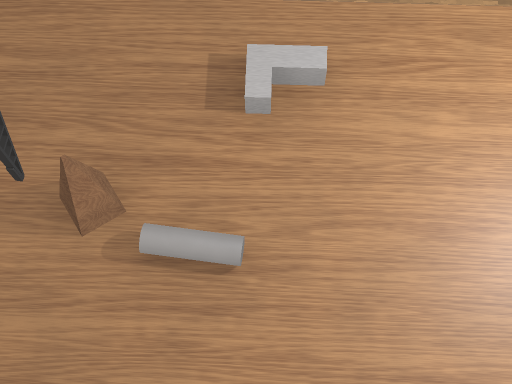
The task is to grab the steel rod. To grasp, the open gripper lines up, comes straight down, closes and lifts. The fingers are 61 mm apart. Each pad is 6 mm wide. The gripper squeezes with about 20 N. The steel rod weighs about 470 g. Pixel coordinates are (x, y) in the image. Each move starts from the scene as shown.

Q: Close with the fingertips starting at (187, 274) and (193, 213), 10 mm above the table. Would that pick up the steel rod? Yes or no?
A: Yes

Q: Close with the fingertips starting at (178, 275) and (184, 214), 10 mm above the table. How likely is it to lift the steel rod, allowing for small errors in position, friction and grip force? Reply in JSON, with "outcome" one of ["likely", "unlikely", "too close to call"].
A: {"outcome": "likely"}

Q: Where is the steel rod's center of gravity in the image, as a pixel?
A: (192, 244)

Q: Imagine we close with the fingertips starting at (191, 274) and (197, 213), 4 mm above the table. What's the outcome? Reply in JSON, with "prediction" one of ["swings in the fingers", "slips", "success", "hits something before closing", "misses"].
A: {"prediction": "success"}

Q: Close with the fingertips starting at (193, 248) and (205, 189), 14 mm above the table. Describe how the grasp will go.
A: A finger hits the steel rod on the way in.

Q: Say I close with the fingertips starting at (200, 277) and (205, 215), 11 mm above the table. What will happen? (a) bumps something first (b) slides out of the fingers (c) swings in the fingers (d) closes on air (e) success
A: e

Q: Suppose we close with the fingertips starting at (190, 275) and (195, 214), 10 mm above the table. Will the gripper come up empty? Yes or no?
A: No

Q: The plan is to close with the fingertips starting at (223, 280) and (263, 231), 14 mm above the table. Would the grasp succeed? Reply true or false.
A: false

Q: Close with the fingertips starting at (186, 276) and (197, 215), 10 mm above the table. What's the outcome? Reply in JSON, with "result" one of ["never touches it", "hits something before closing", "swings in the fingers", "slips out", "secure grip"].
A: {"result": "secure grip"}
